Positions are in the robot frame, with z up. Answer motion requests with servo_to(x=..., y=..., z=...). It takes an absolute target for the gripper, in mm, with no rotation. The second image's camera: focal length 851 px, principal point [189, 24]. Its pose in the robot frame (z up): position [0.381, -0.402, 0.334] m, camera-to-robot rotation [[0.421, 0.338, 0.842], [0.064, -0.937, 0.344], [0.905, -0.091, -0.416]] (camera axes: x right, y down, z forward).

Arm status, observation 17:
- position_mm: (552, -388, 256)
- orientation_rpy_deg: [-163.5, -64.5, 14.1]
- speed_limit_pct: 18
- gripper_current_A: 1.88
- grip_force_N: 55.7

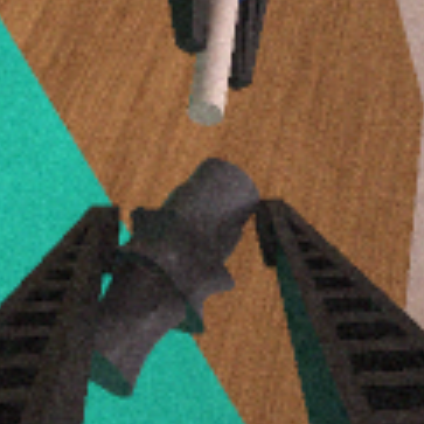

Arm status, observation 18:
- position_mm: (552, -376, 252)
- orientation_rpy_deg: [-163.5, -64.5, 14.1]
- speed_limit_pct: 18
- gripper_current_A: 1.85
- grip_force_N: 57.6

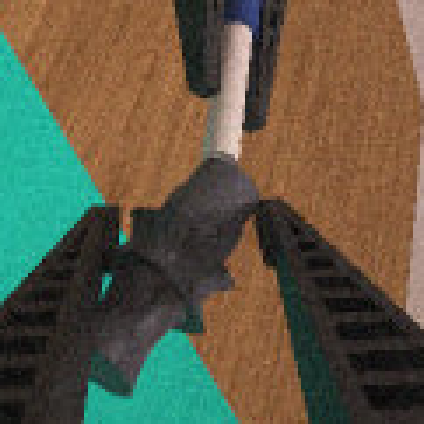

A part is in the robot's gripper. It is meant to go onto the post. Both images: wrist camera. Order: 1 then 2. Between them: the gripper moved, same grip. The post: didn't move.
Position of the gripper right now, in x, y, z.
(552, -376, 252)
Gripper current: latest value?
1.85 A
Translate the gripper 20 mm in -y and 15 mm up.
servo_to(x=552, y=-396, z=267)
